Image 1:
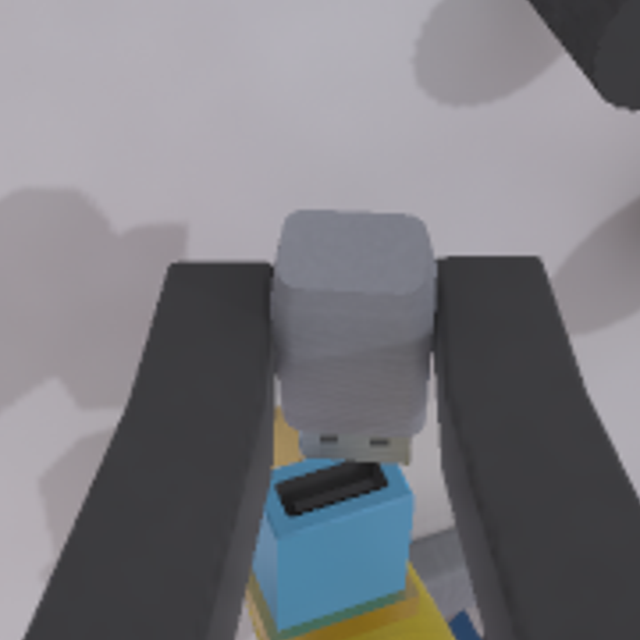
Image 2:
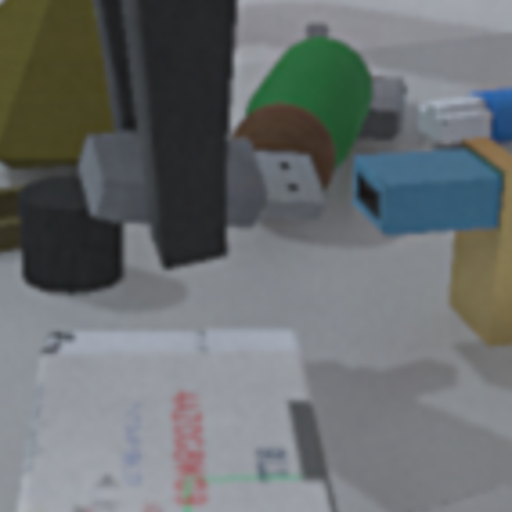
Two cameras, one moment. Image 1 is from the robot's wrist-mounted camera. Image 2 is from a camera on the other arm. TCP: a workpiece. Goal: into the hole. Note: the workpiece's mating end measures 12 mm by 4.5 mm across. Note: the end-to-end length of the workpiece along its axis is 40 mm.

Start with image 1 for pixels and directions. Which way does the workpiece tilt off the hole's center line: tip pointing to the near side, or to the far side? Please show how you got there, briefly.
If it were straight, the workpiece would be seen about 35° from end-on
It's seen about 24° from end-on
Its rear end leans 35 - 24 = 11° to the near side, so its tip points to the far side
=> Far side
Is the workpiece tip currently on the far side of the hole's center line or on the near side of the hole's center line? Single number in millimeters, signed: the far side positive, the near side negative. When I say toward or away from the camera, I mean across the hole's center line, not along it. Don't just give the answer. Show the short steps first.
Image 1: tip at (356, 443), hole at (331, 485)
Image 2: tip at (314, 187), hole at (368, 195)
Let g be the gap along the axis, d the offset away from image 1's camera, and s the offset to the right in image 1
s ≈ 2.5 mm
In image 1 it looks 4.7 mm out along the axis: 0.55 g + 0.84 d - 0.01 s = 4.7
In image 2 it looks 9.2 mm out along the axis: 0.94 g + 0.23 d + 0.24 s = 9.2
Solving: g = 9.3 mm, d = -0.4 mm
=> -0.4
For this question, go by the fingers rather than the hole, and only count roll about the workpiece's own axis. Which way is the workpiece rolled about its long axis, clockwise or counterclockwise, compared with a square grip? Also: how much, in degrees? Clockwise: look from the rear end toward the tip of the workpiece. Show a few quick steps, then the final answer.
Across its tip, its midline runs from (301, 439) to (411, 447)
Square in the fingers, that would run from (301, 443) to (411, 442)
So it's rolled about 5° clockwise
=> Clockwise, 5°
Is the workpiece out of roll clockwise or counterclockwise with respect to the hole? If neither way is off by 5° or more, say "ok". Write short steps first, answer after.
Across its tip, its midline runs from (301, 439) to (411, 447)
Matched to the hole, that would run from (305, 462) to (406, 424)
So it's rolled about 26° clockwise
=> Clockwise
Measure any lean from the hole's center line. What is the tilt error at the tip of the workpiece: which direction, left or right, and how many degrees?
Right, 2°
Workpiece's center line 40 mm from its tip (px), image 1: (352, 252)
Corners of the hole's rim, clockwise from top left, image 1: (272, 484), (373, 452), (390, 486), (288, 519)
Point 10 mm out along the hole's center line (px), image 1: (333, 434)
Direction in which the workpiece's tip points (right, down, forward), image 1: [0.08, 0.49, 0.87]
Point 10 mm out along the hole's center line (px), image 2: (313, 199)
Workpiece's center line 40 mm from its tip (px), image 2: (93, 175)
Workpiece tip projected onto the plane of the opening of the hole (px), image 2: (364, 183)
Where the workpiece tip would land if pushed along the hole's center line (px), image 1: (353, 489)
